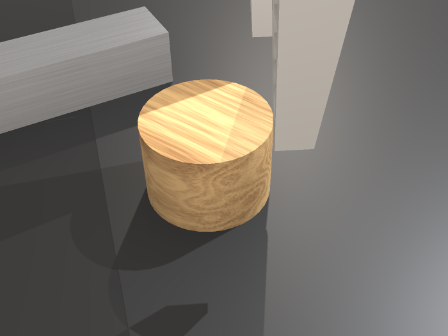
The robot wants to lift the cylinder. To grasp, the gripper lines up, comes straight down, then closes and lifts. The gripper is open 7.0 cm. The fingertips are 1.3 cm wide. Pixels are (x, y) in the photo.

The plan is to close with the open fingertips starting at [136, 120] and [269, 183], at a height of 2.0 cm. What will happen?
It's held firmly, and lifts cleanly.
